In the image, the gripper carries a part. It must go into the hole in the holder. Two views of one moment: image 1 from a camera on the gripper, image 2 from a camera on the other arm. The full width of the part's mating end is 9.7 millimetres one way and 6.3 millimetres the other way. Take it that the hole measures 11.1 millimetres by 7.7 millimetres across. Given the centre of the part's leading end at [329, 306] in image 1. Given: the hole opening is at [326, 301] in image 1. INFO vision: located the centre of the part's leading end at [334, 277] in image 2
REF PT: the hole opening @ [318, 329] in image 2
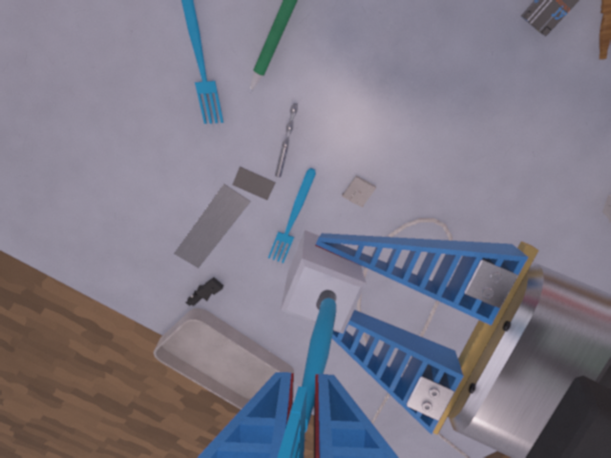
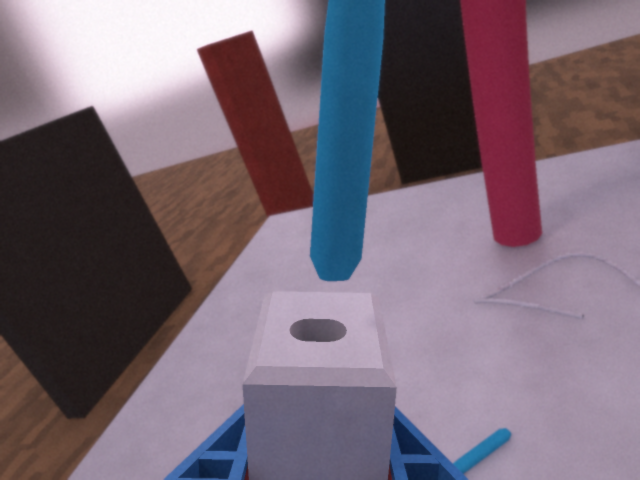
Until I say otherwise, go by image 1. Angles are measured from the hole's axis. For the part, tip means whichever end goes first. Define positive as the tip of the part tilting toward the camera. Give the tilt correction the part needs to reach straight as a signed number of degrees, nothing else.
6

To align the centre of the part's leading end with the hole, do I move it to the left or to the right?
left

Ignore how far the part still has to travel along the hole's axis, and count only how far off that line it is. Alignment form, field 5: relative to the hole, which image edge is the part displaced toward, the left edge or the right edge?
Right edge

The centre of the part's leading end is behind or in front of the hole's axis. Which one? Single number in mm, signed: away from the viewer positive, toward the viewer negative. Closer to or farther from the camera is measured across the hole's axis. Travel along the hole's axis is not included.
-2.6

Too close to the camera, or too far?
Too close.

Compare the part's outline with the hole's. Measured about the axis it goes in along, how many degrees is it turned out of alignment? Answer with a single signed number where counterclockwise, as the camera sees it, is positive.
+20 degrees

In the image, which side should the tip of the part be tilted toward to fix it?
Left

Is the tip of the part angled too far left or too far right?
Too far right
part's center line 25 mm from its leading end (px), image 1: [323, 329]
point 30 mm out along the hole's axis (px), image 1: [328, 334]
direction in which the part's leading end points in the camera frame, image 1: [0.13, -0.15, 0.98]
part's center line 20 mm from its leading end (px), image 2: [343, 168]
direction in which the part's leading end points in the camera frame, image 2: [-0.07, 0.96, 0.27]
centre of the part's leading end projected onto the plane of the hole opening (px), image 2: [332, 329]
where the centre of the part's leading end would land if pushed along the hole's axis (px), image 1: [328, 295]

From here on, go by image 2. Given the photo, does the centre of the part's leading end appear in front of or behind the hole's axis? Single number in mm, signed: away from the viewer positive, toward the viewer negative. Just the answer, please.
0.1

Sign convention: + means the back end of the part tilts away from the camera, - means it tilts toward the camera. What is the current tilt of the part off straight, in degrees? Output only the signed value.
+8

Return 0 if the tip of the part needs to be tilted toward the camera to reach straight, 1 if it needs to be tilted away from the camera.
1
